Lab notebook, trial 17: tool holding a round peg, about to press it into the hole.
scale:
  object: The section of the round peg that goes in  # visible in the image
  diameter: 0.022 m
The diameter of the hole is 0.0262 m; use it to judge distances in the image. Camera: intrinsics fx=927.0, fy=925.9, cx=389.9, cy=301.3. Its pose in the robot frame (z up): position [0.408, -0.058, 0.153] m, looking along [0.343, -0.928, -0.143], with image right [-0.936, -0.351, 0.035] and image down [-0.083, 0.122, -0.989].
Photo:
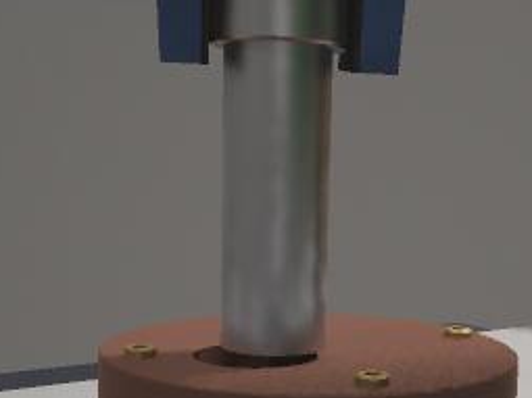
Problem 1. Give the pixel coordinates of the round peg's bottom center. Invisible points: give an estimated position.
(273, 345)
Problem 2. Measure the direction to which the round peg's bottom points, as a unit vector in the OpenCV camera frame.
[-0.03, 0.99, 0.14]
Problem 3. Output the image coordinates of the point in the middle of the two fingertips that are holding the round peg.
(277, 67)
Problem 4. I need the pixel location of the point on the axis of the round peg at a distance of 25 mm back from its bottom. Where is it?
(275, 226)
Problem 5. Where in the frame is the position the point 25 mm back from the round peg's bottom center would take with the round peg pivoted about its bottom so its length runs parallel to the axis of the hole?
(275, 226)
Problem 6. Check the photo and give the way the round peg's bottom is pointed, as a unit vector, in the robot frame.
[0.00, 0.00, -1.00]
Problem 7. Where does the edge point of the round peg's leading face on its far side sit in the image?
(273, 335)
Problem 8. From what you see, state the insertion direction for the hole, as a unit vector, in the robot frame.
[0.00, 0.00, -1.00]
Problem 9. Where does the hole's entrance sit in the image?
(255, 354)
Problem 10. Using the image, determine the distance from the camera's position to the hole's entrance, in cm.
19.8 cm
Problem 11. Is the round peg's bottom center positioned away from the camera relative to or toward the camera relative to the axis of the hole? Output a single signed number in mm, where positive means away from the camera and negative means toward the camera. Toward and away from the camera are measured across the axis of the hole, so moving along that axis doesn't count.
-0.7
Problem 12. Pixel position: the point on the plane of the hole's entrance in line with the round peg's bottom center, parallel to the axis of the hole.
(273, 355)
